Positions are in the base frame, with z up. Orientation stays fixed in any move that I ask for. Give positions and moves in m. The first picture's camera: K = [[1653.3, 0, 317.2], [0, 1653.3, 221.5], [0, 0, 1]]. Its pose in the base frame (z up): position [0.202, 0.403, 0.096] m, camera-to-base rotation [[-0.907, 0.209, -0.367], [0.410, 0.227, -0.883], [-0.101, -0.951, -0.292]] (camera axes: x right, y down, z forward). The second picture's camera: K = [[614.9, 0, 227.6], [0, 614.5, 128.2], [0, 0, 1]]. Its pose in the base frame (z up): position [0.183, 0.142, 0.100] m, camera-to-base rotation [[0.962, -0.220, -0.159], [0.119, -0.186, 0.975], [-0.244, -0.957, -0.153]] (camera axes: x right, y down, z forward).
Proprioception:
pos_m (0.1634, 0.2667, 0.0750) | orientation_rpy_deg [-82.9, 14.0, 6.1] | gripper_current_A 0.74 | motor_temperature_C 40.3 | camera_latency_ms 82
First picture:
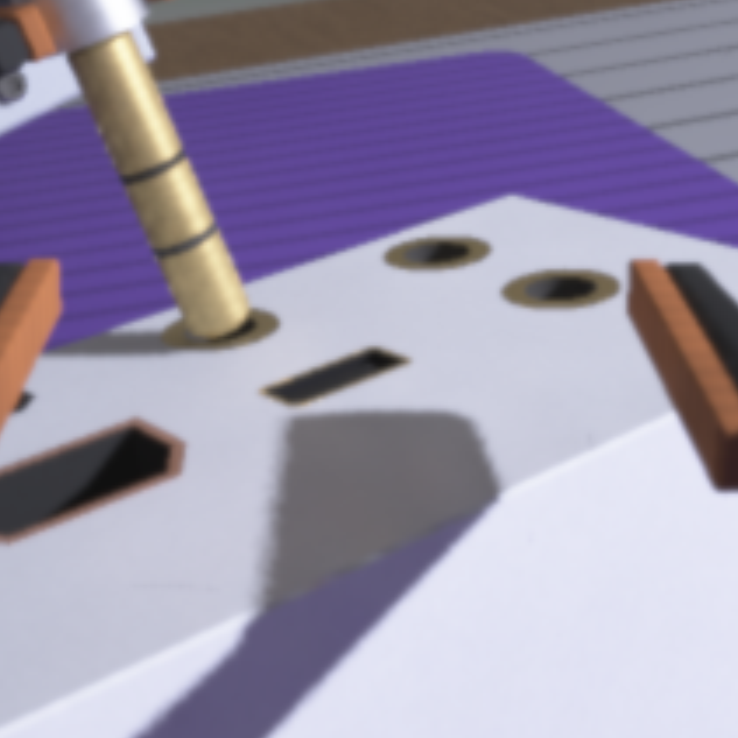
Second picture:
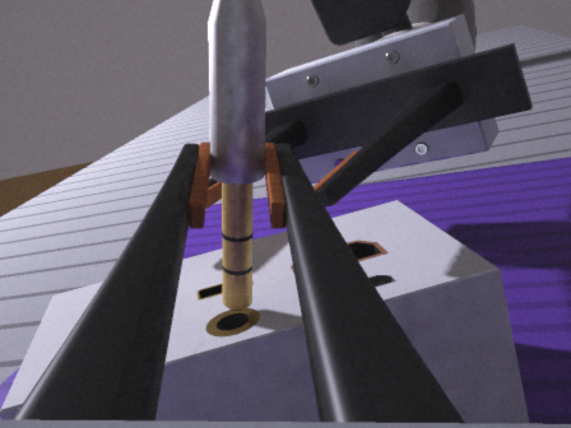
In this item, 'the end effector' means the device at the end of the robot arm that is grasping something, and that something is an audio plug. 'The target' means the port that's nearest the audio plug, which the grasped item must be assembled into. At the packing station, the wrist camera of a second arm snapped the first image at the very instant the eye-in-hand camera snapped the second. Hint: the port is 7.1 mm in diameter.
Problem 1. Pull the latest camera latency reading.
82 ms
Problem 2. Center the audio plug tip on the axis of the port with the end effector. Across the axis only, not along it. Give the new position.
(0.1624, 0.2629, 0.0750)
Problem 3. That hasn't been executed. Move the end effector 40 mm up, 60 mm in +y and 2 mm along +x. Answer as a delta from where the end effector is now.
(0.0020, 0.0600, 0.0400)
